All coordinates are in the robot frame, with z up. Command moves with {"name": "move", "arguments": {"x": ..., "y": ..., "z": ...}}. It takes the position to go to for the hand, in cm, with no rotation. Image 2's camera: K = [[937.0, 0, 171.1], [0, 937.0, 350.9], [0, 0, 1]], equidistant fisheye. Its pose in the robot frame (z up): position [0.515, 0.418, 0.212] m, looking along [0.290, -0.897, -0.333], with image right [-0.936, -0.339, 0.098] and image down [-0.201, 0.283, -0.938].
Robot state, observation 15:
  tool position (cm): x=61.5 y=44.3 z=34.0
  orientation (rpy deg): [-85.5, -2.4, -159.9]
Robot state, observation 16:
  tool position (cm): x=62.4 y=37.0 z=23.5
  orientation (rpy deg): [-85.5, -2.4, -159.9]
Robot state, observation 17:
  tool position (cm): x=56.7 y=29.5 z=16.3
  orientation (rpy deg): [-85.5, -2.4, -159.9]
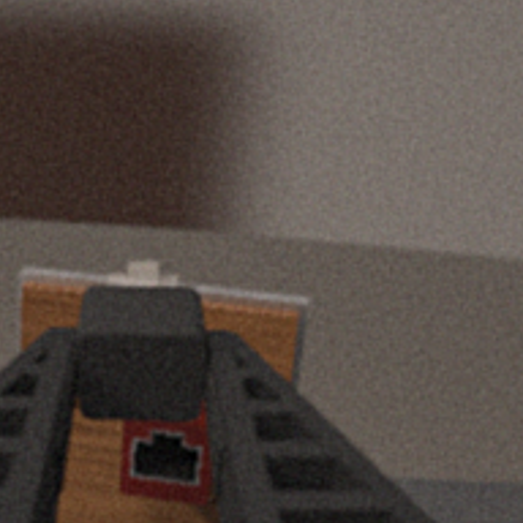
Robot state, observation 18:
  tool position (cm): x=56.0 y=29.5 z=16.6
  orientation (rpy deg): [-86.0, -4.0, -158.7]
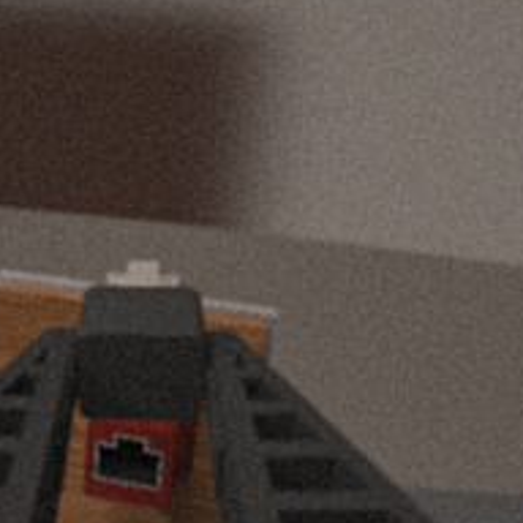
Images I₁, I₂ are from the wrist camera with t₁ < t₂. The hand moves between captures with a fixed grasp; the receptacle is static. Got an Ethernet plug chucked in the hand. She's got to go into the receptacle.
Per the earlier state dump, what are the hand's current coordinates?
x=56.0 y=29.5 z=16.6
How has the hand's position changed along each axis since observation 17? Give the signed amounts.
x=-0.7 y=0.0 z=0.3
